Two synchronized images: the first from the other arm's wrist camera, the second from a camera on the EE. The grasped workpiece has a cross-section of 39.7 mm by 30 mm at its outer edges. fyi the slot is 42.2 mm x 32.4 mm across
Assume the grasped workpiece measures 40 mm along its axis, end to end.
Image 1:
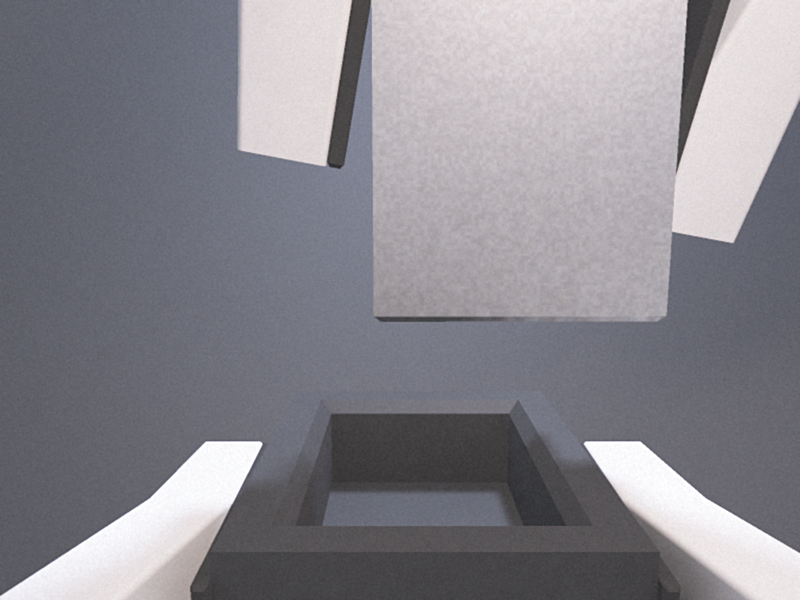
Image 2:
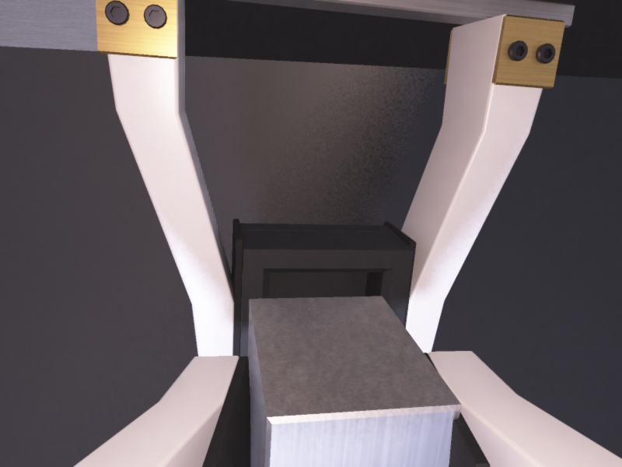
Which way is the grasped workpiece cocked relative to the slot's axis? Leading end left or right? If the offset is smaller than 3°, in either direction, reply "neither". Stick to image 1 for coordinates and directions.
neither
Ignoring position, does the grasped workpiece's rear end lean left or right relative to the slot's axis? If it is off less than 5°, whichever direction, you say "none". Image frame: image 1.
none
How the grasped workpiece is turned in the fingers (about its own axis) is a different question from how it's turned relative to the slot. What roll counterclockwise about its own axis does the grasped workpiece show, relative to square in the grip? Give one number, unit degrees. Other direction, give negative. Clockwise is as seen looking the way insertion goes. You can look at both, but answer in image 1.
-5
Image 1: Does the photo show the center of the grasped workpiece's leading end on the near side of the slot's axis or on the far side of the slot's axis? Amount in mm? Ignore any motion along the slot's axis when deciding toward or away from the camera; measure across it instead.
5.6 mm to the near side
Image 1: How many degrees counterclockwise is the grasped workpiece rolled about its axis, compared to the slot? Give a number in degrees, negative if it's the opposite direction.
0
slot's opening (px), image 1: [424, 447]
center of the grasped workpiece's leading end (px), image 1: [491, 294]
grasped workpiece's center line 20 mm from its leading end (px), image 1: [494, 140]
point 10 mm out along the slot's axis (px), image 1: [425, 382]
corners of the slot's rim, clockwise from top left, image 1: [331, 402], [509, 402], [571, 517], [292, 517]
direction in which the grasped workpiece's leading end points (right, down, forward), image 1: [0.00, 0.99, 0.16]
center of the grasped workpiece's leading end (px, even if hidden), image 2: [311, 373]
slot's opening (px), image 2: [323, 343]
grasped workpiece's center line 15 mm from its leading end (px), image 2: [324, 415]
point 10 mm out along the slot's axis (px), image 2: [330, 362]
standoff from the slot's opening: 24.0 mm
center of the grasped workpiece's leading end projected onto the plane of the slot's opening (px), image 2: [295, 323]
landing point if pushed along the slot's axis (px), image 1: [487, 465]
